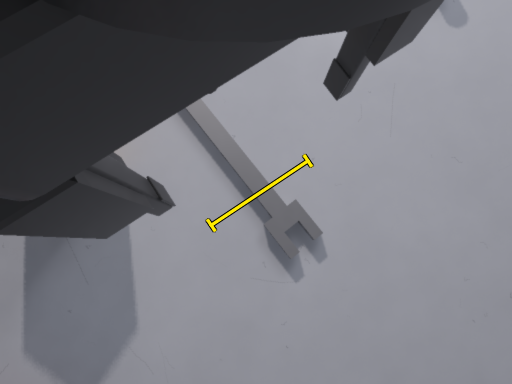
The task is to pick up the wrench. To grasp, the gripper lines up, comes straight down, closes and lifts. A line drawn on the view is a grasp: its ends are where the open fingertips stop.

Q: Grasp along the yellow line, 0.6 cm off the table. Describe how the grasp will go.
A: It's held firmly, and lifts cleanly.
